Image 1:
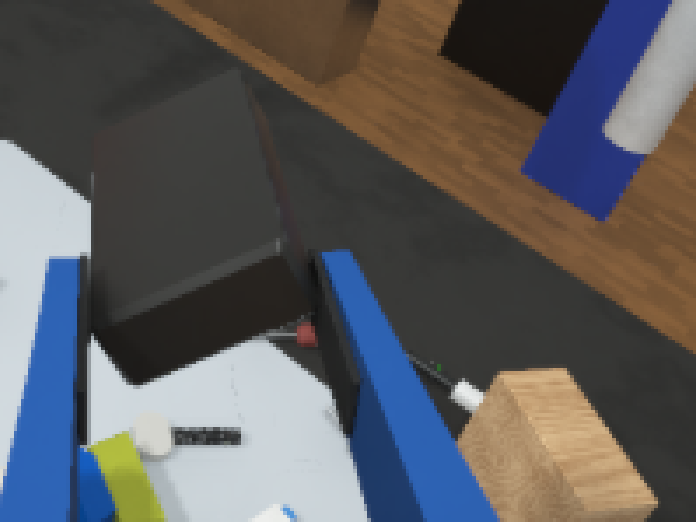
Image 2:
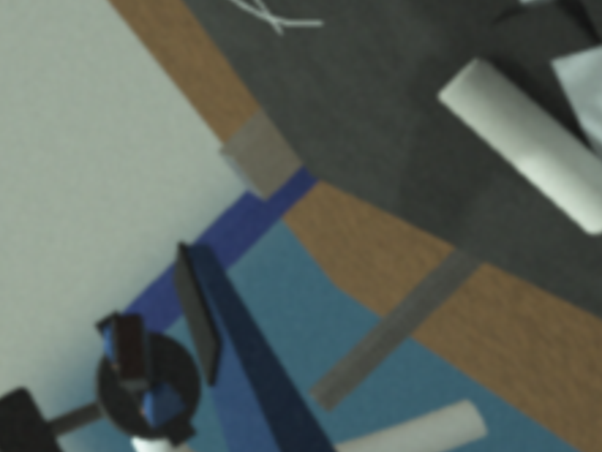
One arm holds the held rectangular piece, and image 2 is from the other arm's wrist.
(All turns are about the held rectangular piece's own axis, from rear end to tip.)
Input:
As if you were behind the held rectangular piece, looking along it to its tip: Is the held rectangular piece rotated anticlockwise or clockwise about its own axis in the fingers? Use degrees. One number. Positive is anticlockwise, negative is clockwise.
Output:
27.6

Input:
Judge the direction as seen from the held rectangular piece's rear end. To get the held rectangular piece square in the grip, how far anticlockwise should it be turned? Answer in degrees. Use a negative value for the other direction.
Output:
-27.6

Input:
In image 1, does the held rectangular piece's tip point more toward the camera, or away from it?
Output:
Away

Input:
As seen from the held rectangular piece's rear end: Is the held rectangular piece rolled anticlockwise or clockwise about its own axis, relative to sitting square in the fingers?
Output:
Anticlockwise
